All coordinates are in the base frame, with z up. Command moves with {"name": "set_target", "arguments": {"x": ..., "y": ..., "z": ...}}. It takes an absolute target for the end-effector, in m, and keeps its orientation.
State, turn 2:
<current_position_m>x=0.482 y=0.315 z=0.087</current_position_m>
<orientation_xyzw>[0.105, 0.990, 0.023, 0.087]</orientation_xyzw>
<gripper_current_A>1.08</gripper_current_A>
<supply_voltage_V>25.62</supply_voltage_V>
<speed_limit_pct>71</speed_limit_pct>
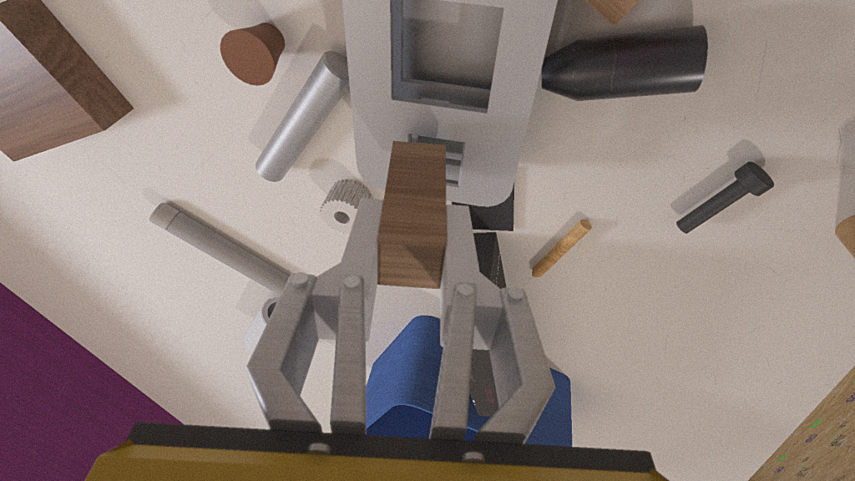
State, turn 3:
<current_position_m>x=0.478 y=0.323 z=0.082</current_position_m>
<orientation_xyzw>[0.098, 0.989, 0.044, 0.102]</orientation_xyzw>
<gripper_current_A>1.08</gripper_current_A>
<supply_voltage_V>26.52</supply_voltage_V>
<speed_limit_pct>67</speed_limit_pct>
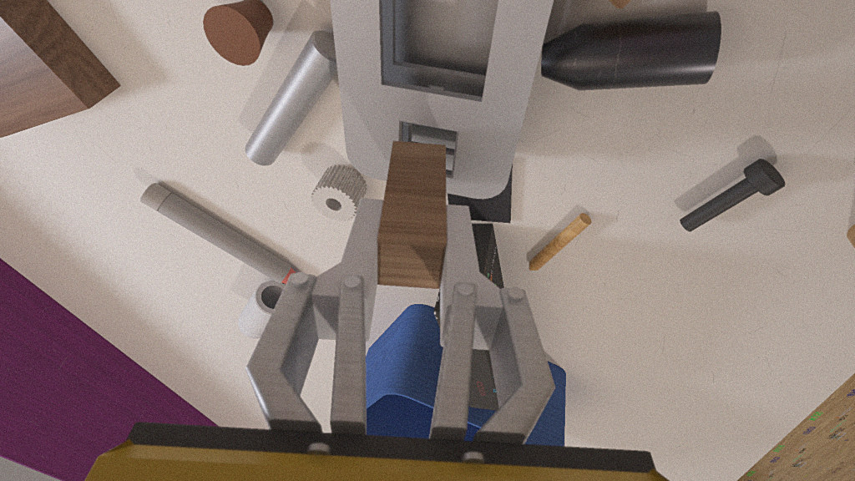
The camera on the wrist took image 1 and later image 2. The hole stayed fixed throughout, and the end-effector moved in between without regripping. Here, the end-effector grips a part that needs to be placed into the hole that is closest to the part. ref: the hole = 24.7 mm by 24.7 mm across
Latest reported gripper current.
1.08 A
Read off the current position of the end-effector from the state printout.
x=0.478 y=0.323 z=0.082
